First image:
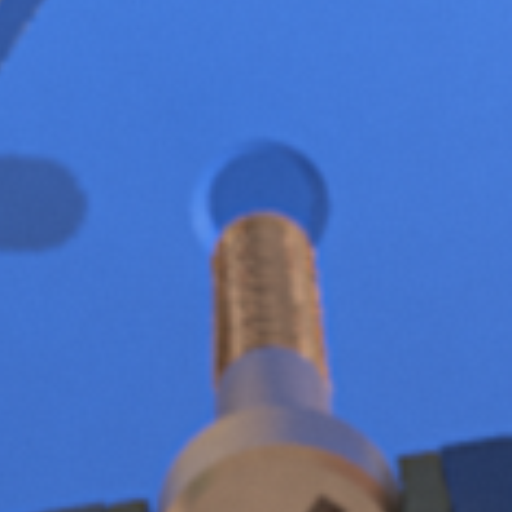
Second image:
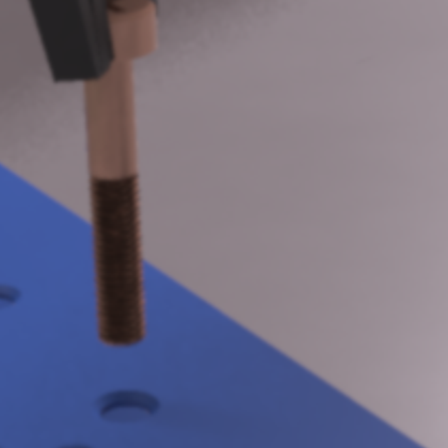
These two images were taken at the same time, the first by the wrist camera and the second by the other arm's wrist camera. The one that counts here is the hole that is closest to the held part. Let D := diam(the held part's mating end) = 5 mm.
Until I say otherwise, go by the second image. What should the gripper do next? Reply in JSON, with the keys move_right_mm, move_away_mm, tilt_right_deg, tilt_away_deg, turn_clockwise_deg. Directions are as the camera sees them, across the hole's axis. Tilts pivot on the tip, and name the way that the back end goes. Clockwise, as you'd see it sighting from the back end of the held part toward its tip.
{"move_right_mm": 0.0, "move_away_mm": 0.1, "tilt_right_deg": 0, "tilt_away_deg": 0, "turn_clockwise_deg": 0}
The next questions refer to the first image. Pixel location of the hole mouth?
x=260, y=208
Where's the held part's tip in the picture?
x=262, y=260
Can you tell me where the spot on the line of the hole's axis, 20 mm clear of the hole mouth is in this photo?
x=270, y=351
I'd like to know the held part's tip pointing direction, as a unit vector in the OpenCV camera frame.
[-0.02, -0.50, 0.87]
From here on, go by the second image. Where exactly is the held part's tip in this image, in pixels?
x=121, y=336
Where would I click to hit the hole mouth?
x=125, y=406
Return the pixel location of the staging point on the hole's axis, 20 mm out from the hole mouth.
x=116, y=224
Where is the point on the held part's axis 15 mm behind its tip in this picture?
x=114, y=197
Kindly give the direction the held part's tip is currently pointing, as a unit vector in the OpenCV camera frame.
[0.05, 0.93, 0.36]
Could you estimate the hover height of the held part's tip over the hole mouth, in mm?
7.9
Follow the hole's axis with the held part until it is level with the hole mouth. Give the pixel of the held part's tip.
x=125, y=406
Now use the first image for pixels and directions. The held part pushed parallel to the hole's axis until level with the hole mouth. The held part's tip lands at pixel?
x=259, y=208
